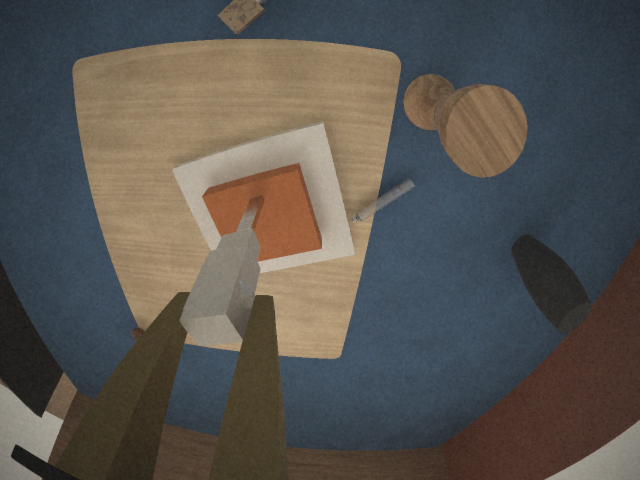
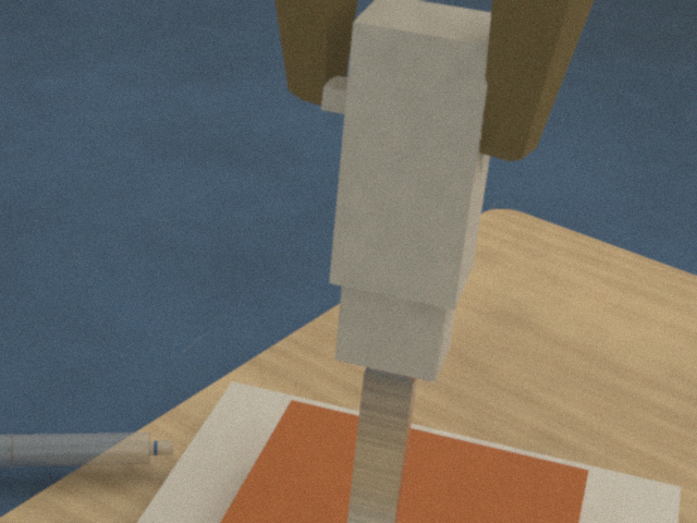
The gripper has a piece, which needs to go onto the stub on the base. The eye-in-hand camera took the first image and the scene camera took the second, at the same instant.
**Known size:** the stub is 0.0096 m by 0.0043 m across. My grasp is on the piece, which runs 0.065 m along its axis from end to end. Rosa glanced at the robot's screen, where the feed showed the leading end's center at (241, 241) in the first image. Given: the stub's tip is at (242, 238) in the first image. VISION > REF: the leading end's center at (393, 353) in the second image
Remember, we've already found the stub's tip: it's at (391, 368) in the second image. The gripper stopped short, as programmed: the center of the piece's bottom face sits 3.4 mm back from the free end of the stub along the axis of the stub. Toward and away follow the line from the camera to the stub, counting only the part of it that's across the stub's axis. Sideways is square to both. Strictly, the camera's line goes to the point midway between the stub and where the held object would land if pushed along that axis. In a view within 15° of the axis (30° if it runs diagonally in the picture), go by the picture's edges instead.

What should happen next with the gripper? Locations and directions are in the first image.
It's lined up and straight, so push it straight on.
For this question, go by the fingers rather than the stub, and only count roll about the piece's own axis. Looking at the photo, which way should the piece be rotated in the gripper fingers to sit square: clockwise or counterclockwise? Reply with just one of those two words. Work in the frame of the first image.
clockwise
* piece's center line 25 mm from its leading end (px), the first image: (231, 269)
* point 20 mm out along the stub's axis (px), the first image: (234, 259)
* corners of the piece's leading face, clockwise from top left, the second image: (353, 324), (450, 345), (435, 383), (333, 360)
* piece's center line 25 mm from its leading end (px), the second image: (407, 235)
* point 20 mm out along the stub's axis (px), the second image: (402, 276)
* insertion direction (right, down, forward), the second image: [-0.09, 0.88, 0.47]
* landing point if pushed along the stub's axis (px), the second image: (391, 368)
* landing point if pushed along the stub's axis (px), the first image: (242, 238)
